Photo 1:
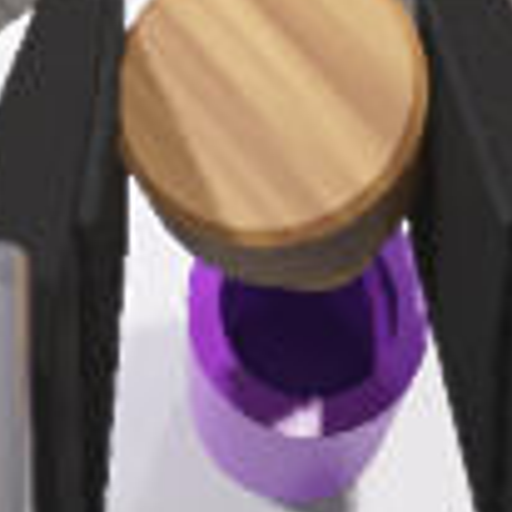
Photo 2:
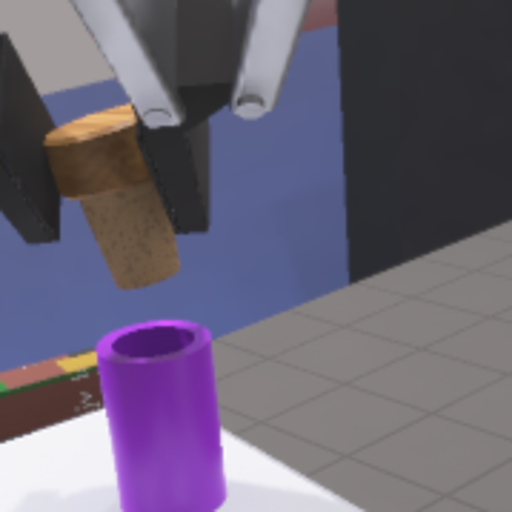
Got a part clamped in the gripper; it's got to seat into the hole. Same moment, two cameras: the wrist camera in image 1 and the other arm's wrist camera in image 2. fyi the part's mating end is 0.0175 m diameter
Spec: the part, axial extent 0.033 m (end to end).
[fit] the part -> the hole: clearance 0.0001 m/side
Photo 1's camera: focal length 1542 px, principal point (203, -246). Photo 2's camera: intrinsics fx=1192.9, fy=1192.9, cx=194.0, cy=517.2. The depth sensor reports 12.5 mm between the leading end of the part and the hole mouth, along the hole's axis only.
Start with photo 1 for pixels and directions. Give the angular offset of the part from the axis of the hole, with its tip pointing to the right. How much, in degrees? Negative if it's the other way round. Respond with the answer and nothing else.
+10

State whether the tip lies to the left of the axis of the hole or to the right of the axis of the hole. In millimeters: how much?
1 mm left

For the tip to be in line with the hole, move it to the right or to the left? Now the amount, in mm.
1 mm right

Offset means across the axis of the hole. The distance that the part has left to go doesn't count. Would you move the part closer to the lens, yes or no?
Yes
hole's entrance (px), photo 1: (308, 303)
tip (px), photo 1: (312, 215)
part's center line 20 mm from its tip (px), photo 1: (285, 139)
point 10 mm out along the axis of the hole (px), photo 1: (314, 274)
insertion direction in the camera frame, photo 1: [0.00, 0.56, 0.83]
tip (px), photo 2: (148, 276)
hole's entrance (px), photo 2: (153, 341)
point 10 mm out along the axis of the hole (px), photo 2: (147, 295)
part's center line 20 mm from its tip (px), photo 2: (119, 182)
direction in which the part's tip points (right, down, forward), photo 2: [0.27, 0.85, 0.45]
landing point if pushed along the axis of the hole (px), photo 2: (155, 333)
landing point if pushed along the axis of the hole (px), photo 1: (305, 254)

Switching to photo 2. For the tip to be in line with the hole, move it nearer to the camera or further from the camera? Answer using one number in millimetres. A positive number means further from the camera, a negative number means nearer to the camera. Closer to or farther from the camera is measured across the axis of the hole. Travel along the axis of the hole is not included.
-5

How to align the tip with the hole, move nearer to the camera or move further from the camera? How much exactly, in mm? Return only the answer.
5 mm nearer
